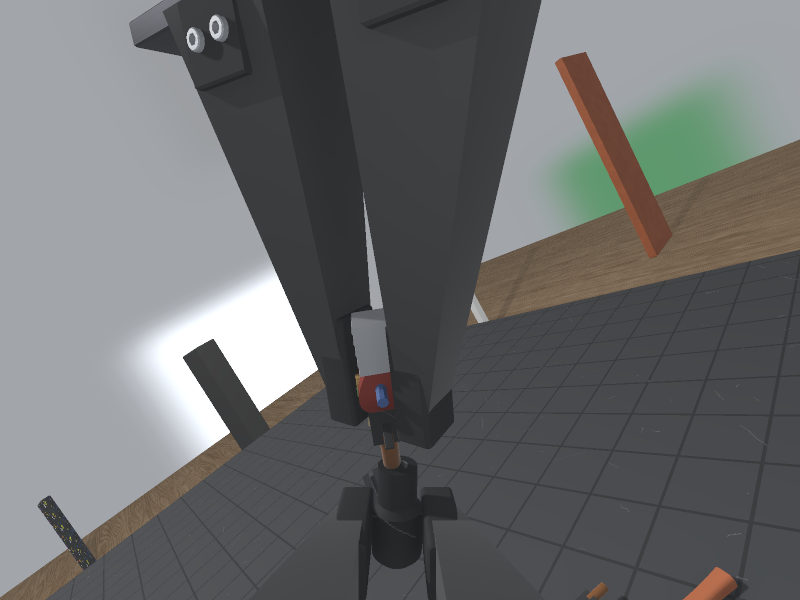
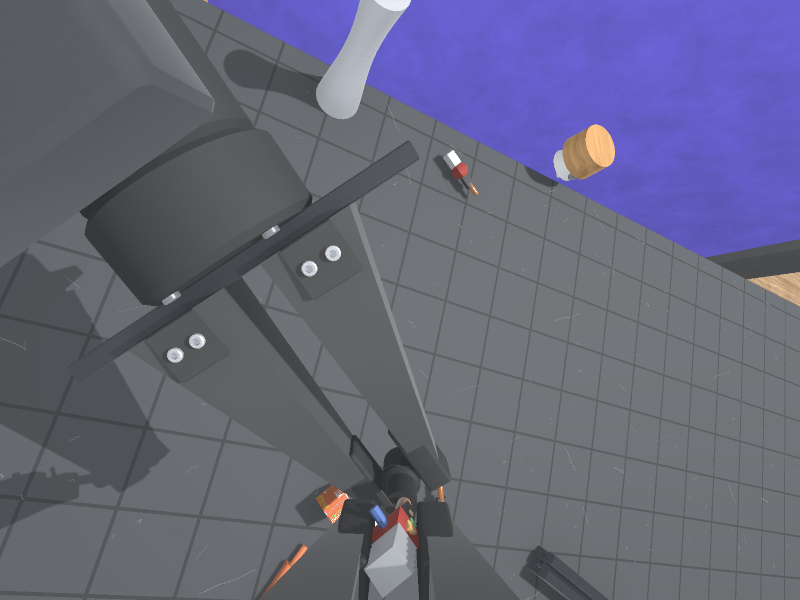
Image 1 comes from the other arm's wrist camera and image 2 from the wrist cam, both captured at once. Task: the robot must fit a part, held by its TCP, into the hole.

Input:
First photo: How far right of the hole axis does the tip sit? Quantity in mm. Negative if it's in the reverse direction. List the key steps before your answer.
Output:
Tip at [392, 462], hole at [397, 464]
Gap along the axis ≈ 0.9 mm
Pushed straight in, it lands at [392, 465]
Its miss has a component of 5.5 px left
Scale that way ≈ 3.74 px/mm
Offset = 5.5 / 3.74 = 1.5 mm
Answer: -1.5

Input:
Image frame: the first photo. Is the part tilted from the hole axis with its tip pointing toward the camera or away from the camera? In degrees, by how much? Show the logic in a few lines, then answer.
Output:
If it were straight, the part would be seen about 62° from end-on
It's seen about 43° from end-on
Its tail end leans 62 - 43 = 19° toward the camera, so its tip points away from the camera
Answer: 19 degrees away

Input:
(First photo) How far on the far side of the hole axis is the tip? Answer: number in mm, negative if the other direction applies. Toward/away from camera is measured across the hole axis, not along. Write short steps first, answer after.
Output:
The first photo: tip at [392, 462], hole at [397, 464]
The second photo: tip at [404, 504], hole at [401, 506]
Let g be the gap along the axis, d the offset away from the first photo's camera, and s the offset to the right in the first photo
s ≈ -1.5 mm
In the first photo it looks 0.6 mm out along the axis: 0.88 g + 0.47 d = 0.6
In the second photo it looks 1.0 mm across the axis (right is positive): 0.54 d - 0.84 s = 1.0
Solving: g = 0.9 mm, d = -0.5 mm
Answer: -0.5
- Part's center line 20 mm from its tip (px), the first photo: [383, 403]
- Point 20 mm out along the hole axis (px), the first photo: [398, 392]
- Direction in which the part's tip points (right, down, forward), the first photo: [0.11, 0.90, 0.42]
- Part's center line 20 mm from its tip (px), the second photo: [398, 528]
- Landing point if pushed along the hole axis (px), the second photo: [404, 502]

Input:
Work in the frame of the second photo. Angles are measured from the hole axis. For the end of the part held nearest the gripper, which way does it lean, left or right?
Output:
left

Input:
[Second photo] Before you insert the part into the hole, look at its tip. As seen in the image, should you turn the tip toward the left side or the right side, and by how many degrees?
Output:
The left side, 5 degrees
